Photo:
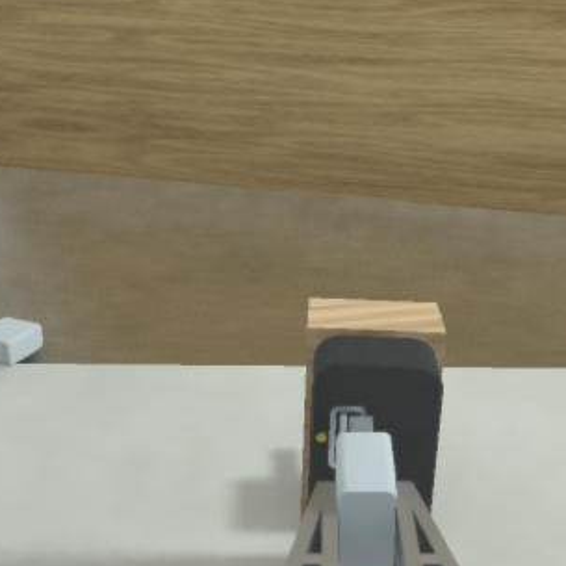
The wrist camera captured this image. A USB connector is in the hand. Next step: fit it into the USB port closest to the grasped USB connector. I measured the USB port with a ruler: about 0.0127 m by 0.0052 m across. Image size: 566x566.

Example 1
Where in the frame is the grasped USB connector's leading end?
(360, 441)

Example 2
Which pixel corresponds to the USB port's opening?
(347, 437)

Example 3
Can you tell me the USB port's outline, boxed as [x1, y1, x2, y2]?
[333, 410, 361, 464]

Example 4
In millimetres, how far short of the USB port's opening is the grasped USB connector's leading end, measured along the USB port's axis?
1 mm

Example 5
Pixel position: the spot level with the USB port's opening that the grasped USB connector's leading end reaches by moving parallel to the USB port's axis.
(360, 438)

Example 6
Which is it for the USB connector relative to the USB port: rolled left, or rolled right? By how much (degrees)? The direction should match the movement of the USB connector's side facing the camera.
Left, 2°

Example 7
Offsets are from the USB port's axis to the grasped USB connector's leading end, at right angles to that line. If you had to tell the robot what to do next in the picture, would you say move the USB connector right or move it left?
I'd say move it left.
